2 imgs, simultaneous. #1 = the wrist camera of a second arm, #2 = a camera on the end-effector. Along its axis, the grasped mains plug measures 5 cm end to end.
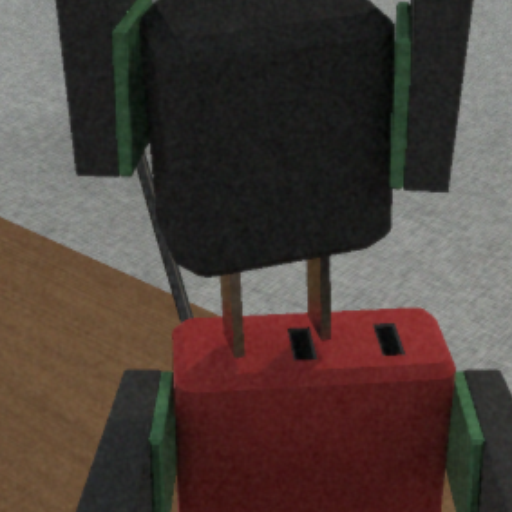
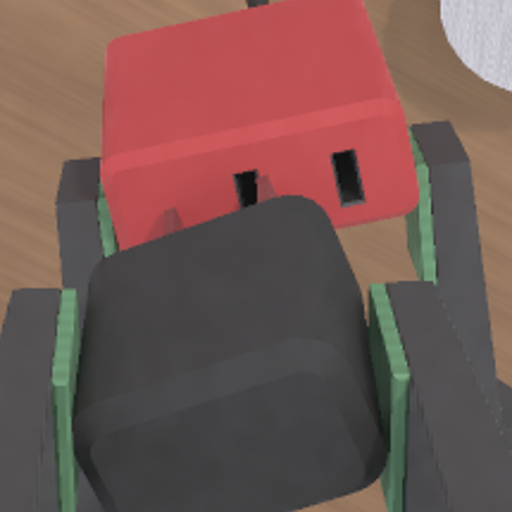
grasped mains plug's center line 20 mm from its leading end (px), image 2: [225, 297]

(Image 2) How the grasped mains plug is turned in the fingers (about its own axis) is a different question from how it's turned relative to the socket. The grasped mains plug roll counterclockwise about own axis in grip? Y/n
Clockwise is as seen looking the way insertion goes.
yes
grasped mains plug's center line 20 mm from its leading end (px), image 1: [272, 215]
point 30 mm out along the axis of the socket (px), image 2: [325, 317]

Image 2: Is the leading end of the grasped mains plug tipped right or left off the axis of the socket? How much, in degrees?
2.9° right

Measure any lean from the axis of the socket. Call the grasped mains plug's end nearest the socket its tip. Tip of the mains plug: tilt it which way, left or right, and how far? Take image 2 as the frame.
2.9° to the left
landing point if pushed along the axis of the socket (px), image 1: [277, 345]

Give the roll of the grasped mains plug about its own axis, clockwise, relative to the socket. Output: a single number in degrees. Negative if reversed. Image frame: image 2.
-10.0
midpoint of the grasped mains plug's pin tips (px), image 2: [224, 211]
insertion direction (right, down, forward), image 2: [0.00, -0.39, 0.92]

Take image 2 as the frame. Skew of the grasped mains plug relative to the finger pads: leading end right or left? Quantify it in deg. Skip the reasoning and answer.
2.1° right
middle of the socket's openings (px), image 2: [299, 188]
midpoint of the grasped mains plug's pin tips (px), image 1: [277, 338]

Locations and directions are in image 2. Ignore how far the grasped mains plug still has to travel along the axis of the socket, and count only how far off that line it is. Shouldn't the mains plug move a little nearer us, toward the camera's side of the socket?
Yes

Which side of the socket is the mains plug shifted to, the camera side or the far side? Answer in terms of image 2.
The far side, 0.9 mm.
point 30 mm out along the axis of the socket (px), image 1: [355, 153]
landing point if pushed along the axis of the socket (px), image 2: [224, 206]
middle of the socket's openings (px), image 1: [345, 341]
